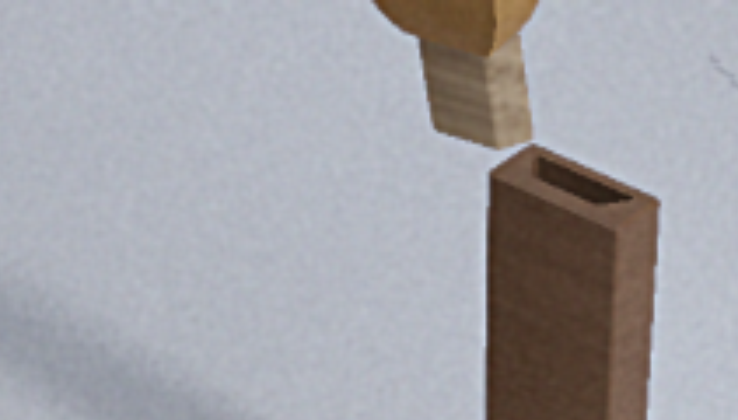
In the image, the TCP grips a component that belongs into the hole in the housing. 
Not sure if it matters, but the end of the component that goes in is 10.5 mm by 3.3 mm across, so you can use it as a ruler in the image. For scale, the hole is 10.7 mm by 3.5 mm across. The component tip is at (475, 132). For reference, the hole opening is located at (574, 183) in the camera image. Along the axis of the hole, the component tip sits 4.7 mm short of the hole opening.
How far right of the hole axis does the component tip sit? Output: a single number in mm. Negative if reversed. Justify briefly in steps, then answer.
Tip at (475, 132), hole at (574, 183)
Gap along the axis ≈ 4.7 mm
Pushed straight in, it lands at (475, 178)
Its miss has a component of 99.5 px left
Scale that way ≈ 11.3 px/mm
Offset = 99.5 / 11.3 = 8.8 mm
=> -8.8
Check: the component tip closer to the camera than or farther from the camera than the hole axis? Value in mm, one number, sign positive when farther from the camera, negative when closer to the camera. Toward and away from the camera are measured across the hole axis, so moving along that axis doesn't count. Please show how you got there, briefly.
Tip at (475, 132), hole at (574, 183)
Gap along the axis ≈ 4.7 mm
Pushed straight in, it lands at (475, 178)
Its miss has a component of 3.5 px closer to the camera
Scale that way ≈ 5.87 px/mm
Offset = 3.5 / 5.87 = 0.6 mm
=> -0.6
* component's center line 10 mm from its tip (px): (460, 33)
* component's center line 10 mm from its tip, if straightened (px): (476, 33)
